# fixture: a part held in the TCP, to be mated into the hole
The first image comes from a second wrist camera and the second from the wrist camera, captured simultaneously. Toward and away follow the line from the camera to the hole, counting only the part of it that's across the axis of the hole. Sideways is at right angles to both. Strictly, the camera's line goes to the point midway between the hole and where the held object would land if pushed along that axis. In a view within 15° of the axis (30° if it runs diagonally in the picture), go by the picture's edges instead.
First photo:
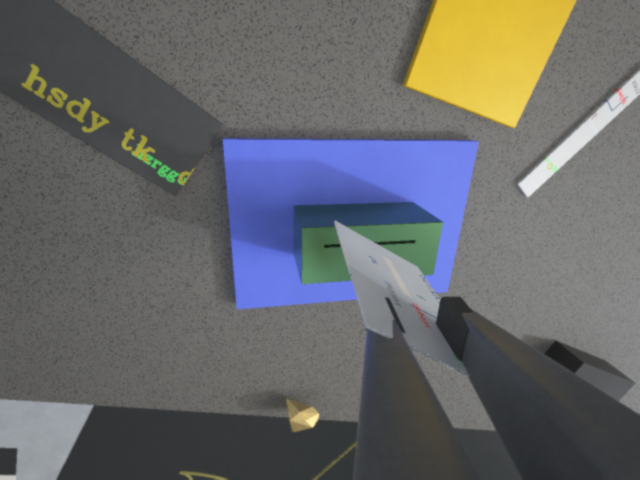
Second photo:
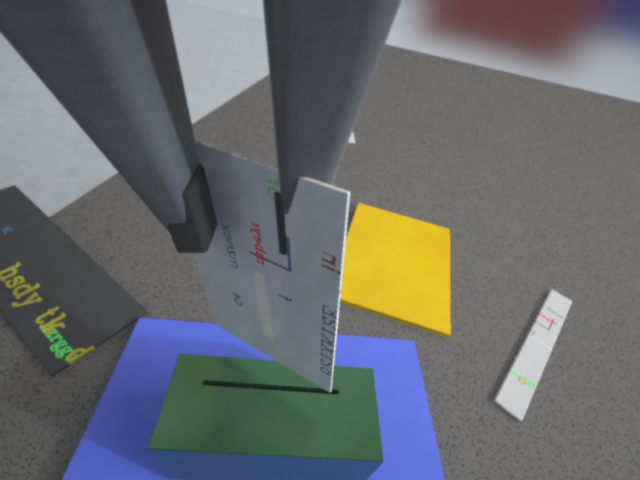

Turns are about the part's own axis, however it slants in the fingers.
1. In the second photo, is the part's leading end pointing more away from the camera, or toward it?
Away

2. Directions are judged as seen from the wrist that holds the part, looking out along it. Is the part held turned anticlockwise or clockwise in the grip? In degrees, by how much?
Clockwise, 29.8°

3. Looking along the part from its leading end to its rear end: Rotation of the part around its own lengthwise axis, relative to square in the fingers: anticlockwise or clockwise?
Anticlockwise
